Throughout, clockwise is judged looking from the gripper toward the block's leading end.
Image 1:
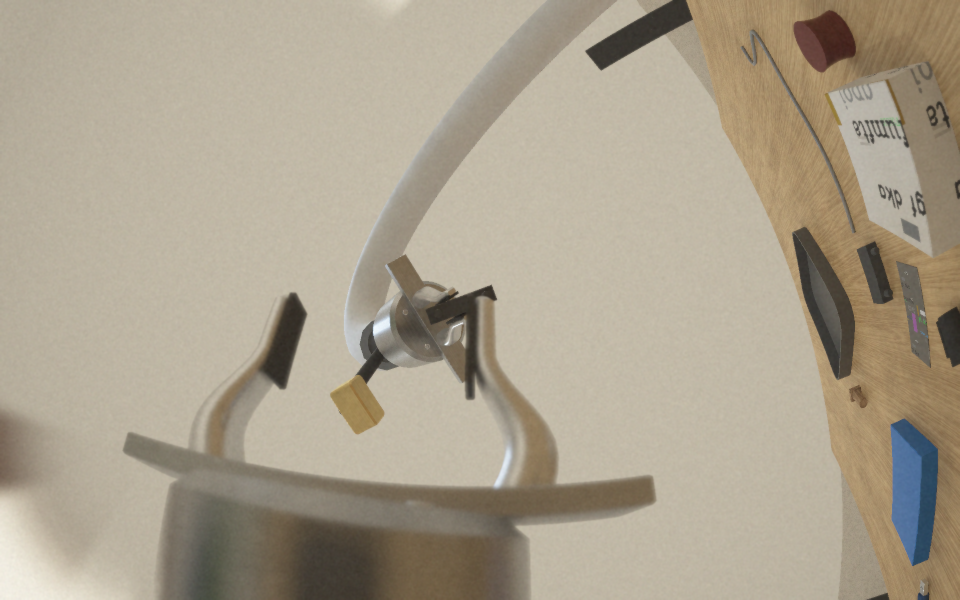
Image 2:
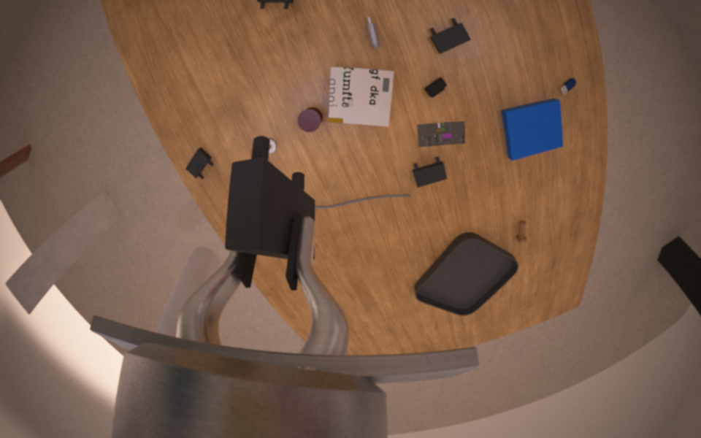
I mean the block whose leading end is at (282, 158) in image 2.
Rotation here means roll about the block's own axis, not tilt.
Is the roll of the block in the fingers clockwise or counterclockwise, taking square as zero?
Counterclockwise
